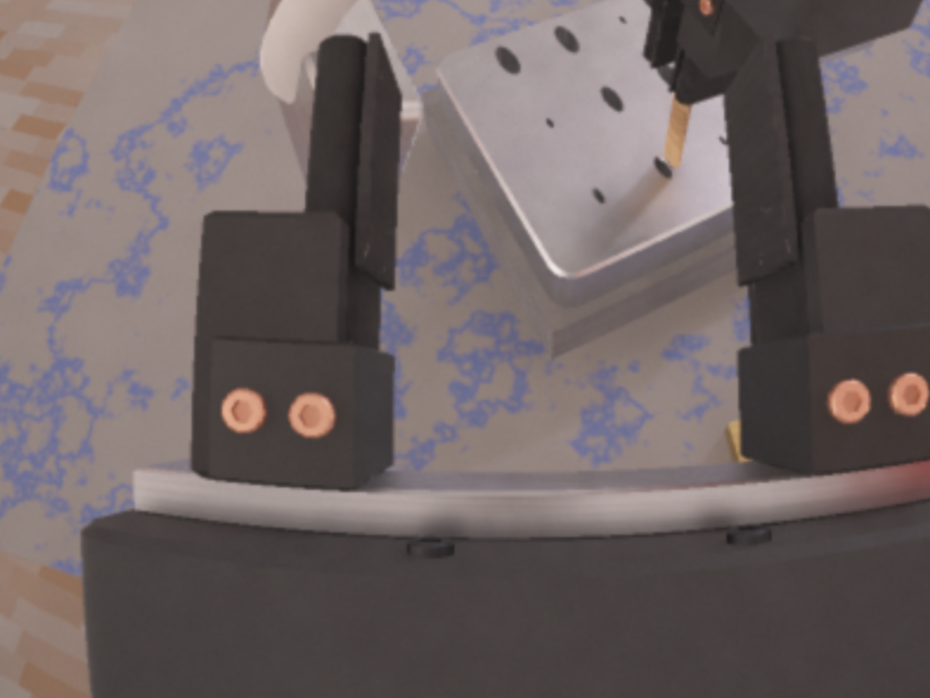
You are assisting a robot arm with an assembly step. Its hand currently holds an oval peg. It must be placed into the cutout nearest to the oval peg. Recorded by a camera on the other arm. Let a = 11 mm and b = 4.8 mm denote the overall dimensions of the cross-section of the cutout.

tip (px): [671, 158]
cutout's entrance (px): [663, 167]
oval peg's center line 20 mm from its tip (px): [678, 125]
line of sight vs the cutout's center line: 38°
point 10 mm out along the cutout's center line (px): [666, 151]
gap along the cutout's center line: 2.9 mm
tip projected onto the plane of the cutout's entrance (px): [670, 163]
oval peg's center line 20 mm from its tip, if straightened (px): [679, 124]

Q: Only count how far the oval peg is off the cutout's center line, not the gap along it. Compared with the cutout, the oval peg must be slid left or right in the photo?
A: Left

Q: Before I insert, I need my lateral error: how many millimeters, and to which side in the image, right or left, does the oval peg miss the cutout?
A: 2.5 mm, right

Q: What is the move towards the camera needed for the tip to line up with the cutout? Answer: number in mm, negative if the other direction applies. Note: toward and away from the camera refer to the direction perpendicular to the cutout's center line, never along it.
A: 2.9

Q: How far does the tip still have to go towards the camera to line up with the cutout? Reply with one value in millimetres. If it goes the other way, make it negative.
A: 2.9
